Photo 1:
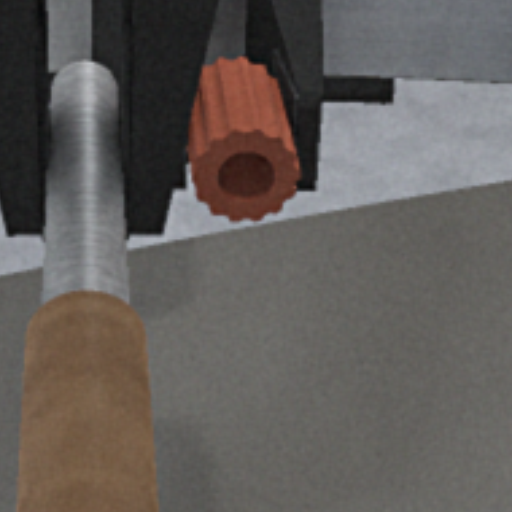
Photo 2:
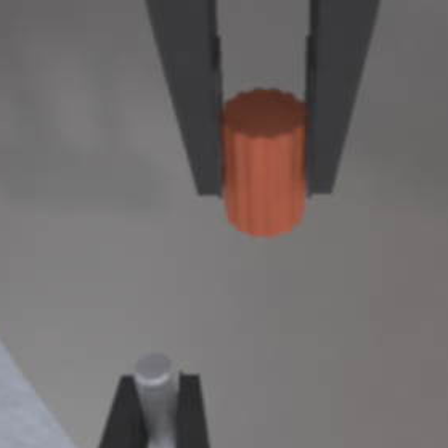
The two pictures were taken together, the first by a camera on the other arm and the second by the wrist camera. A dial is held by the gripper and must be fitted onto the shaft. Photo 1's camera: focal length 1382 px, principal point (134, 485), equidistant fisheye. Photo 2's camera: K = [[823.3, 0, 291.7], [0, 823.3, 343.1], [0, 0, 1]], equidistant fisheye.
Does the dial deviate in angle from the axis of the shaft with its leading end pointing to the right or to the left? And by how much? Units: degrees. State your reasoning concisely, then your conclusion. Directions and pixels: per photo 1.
Leading end at (246, 176)
20 mm back along its center line: (233, 107)
If it were straight, that would be at (231, 112)
The difference has a component of 1.8 px to the right
At about 7.07 px/mm, that's 1.8 / 7.07 = 0.3 mm
Its back end leans asin(0.3 / 20) = 1° that way, so its leading end points to the left
=> left, 1°

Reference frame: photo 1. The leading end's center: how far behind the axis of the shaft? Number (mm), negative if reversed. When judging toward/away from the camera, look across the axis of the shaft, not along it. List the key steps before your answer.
Photo 1: leading end at (246, 176), shaft at (84, 88)
Photo 2: leading end at (265, 210), shaft at (152, 367)
Let g be the gap along the axis, d the offset away from photo 1's camera, and s the offset to the right in photo 1
s ≈ 17.6 mm
In photo 1 it looks -11.4 mm out along the axis: 0.4 g - 0.91 d + 0.13 s = -11.4
In photo 2 it looks 23.4 mm out along the axis: 0.63 g + 0.72 d - 0.28 s = 23.4
Solving: g = 18.5 mm, d = 23.2 mm
=> +23.2

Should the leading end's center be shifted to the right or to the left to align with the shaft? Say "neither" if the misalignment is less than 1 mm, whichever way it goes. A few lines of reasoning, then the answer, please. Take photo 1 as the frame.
Leading end at (246, 176), shaft at (84, 88)
Gap along the axis ≈ 18.5 mm
Pushed straight on, it lands at (262, 248)
Its miss has a component of 155.6 px to the right
Scale that way ≈ 8.83 px/mm
Offset = 155.6 / 8.83 = 17.6 mm
=> left

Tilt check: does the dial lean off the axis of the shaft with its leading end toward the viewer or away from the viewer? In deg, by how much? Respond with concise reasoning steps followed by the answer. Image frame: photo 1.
Leading end at (246, 176)
20 mm back along its center line: (233, 107)
If it were straight, that would be at (231, 112)
The difference has a component of 5.5 px toward the viewer
At about 6.36 px/mm, that's 5.5 / 6.36 = 0.9 mm
Its back end leans asin(0.9 / 20) = 3° that way, so its leading end points away from the viewer
=> away, 3°
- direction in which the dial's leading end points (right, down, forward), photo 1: [0.03, 0.68, -0.74]
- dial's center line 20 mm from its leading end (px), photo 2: (264, 121)
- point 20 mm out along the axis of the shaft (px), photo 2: (137, 290)
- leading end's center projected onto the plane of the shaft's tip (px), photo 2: (266, 282)

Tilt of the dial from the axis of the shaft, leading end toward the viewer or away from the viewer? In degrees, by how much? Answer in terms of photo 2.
away, 3°

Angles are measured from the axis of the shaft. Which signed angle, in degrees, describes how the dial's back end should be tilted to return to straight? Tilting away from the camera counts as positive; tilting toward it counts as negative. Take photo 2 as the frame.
+3°

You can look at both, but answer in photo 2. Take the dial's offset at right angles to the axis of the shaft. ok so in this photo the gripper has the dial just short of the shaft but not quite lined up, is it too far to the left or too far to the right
too far to the right

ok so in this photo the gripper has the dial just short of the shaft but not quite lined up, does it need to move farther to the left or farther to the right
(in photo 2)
farther to the left
